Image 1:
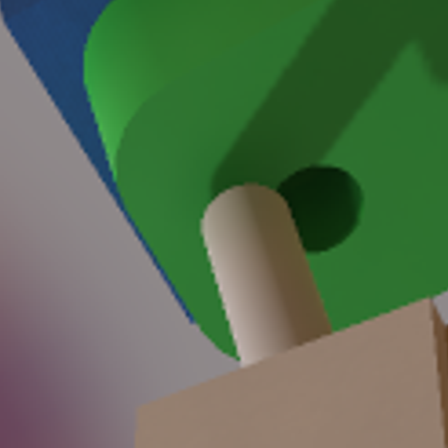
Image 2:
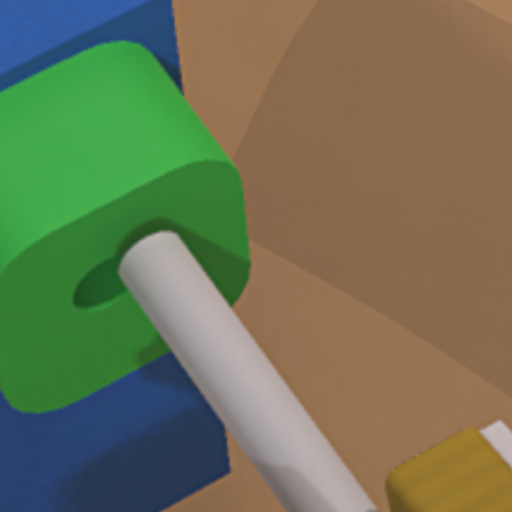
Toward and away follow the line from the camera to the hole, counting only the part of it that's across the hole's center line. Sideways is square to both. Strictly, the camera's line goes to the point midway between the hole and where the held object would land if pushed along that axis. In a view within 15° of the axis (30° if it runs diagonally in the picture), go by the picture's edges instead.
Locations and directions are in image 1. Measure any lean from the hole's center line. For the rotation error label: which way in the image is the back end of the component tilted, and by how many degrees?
Left, 2°

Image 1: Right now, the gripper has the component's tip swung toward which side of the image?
Right

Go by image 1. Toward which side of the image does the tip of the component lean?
Right

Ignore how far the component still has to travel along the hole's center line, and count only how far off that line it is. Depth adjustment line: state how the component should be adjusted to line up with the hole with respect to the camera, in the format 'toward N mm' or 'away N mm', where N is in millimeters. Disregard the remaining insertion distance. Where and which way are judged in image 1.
away 3 mm

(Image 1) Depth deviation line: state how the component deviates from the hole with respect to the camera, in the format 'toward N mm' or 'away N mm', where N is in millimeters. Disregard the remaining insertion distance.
toward 3 mm

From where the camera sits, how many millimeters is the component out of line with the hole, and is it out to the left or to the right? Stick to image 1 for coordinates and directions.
5 mm, to the left

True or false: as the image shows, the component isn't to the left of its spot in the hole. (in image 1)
False

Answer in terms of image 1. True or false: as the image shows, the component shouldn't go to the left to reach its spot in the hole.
True
